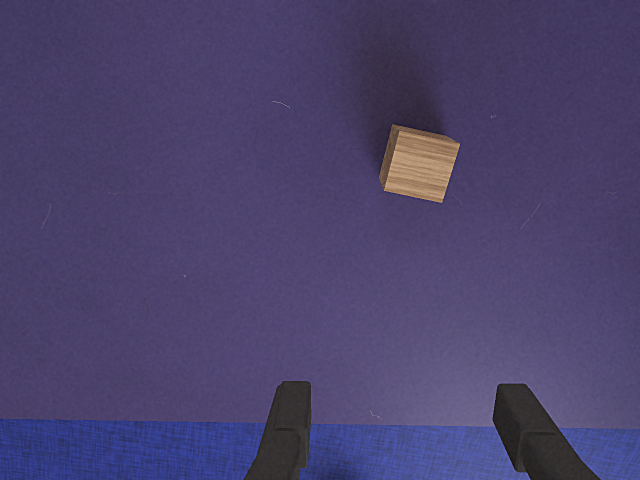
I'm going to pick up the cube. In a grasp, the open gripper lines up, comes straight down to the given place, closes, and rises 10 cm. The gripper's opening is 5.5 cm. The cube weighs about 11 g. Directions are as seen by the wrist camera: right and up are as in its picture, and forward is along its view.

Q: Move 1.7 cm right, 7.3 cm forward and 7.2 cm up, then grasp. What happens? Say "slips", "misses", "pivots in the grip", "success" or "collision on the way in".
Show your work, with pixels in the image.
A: Open fingertips: (350, 190) and (470, 189)
Their height above the table: 1.3 cm
Way in: clear.
The fingers overlap it by 1.3 cm from their tips.
Width at the pads: 2.6 cm
Once gripped, the pads press on it about 5° from head-on.
Weight: about 11 g
Center of mass: (416, 162), 1.2 cm horizontally from the middle of where it's gripped
The pads can hold that.
Answer: success
